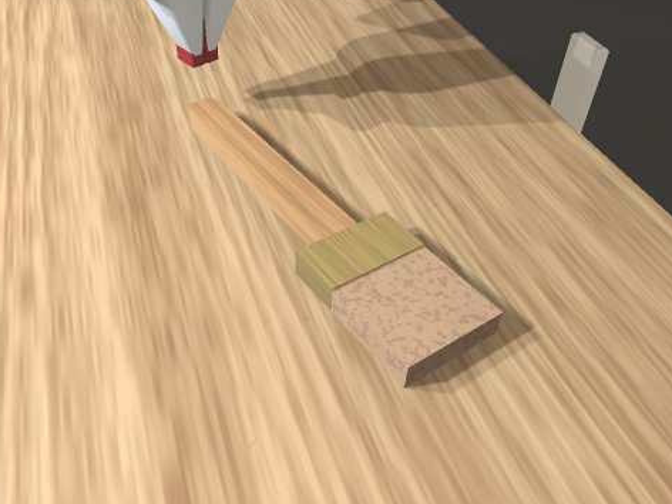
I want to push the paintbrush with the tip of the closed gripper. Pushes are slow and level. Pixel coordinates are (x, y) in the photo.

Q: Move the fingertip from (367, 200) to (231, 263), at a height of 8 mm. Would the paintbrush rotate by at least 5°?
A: Yes.
